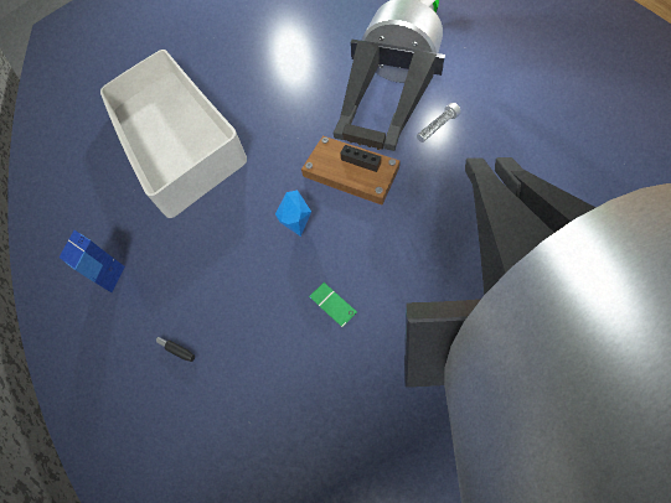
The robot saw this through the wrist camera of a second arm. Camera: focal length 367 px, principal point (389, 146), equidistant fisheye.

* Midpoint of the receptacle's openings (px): (360, 154)
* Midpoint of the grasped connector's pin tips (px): (364, 144)
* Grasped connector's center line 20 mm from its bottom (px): (364, 134)
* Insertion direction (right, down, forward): [-0.03, 0.63, 0.78]
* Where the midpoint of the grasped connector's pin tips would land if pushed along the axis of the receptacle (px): (365, 153)

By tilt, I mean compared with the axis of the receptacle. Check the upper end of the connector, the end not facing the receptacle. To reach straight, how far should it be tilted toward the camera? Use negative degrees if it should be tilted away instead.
-14°

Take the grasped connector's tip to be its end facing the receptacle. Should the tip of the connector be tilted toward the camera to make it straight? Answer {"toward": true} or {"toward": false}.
{"toward": true}

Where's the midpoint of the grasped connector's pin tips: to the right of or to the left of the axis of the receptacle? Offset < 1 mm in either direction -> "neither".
Right

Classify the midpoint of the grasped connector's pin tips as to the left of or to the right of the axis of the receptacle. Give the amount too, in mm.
Right, 3.9 mm

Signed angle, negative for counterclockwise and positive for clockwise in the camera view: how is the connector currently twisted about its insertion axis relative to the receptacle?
-7°

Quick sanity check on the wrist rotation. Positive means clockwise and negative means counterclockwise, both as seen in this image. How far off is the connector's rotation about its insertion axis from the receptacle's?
-7°

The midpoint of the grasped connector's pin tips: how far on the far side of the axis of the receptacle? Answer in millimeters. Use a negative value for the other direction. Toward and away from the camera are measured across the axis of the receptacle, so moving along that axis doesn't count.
1.5
